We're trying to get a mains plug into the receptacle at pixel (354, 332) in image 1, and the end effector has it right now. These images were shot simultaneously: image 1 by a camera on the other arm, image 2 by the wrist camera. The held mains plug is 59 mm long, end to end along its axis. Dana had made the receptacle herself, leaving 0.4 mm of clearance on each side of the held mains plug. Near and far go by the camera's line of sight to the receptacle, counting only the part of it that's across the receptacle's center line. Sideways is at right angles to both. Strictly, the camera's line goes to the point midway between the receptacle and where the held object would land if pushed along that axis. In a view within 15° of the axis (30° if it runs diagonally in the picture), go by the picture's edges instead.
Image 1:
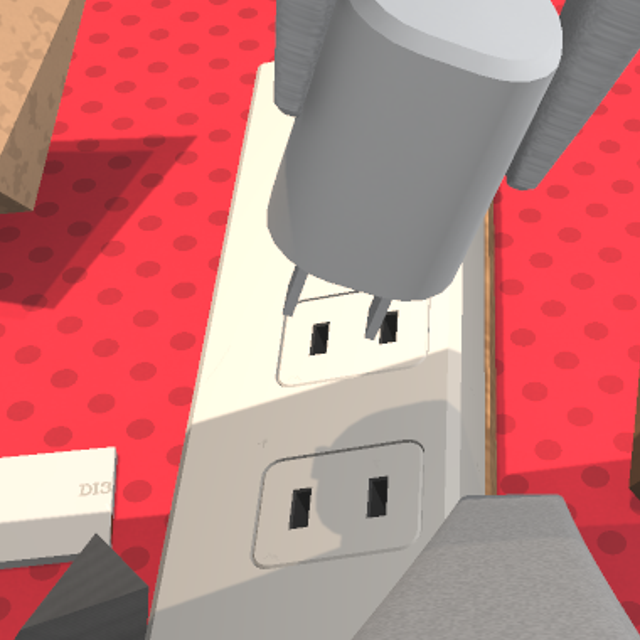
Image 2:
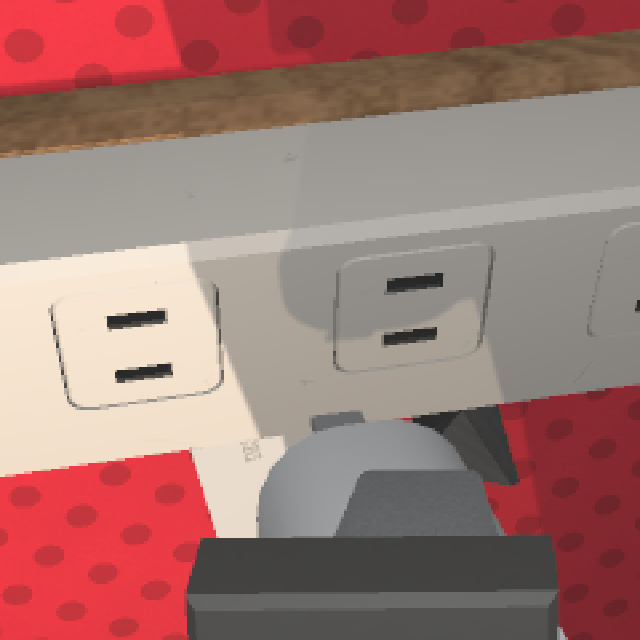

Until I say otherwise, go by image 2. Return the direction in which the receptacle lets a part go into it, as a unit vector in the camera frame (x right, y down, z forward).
[-0.20, -0.74, 0.64]
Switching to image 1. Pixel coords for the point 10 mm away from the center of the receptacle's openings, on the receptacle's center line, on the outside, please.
[337, 292]
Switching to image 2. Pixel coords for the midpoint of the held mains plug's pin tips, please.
[337, 464]
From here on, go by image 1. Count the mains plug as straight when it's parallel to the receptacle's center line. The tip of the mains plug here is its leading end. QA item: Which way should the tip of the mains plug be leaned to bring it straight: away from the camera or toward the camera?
The tip should be leaned 14° toward the camera.
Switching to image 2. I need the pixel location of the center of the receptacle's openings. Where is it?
[140, 347]
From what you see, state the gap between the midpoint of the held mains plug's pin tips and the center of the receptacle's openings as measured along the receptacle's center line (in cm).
2.58 cm
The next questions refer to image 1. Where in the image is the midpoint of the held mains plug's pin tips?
[330, 314]
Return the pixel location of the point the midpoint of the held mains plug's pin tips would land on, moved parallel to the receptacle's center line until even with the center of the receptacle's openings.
[377, 424]
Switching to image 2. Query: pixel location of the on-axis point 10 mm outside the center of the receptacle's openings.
[147, 408]
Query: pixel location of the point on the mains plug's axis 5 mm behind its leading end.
[344, 481]
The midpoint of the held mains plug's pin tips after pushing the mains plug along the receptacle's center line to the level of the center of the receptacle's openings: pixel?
[305, 300]
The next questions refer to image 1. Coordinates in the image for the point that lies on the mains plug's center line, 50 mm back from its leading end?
[437, 52]
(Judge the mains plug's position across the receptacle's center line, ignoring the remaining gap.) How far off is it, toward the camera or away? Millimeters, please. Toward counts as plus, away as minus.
+23.4 mm
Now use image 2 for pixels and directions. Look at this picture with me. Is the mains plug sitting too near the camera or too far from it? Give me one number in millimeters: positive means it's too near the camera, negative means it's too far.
+4.4 mm
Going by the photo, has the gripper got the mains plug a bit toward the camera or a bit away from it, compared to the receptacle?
A bit toward the camera, 4.4 mm.
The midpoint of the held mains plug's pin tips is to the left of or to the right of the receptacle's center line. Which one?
right
